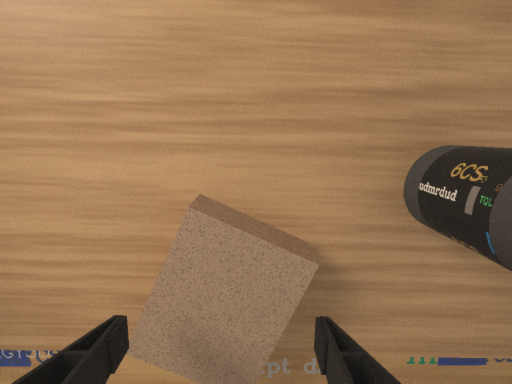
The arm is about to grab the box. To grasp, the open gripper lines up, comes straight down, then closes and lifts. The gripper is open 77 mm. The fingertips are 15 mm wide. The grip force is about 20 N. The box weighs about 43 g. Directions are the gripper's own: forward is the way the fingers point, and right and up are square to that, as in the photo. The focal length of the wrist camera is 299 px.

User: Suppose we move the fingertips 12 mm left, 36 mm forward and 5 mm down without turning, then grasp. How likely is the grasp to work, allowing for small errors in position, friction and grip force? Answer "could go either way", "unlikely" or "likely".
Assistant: unlikely
